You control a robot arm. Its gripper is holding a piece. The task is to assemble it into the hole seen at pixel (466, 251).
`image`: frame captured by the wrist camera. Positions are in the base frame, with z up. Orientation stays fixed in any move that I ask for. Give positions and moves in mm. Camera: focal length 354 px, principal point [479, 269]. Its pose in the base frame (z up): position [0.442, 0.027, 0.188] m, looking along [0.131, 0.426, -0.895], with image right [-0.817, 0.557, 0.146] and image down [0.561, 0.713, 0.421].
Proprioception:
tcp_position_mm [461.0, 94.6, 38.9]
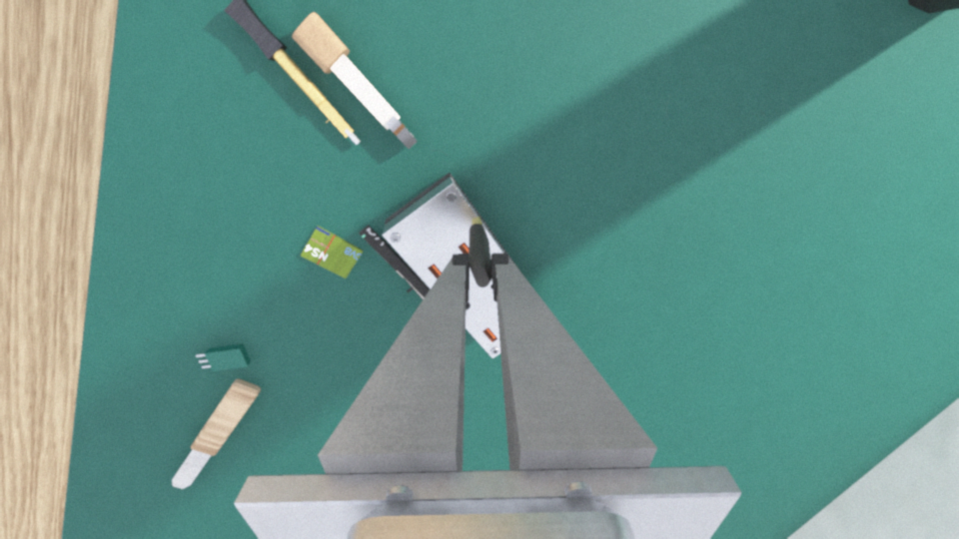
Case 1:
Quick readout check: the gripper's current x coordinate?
461.0 mm
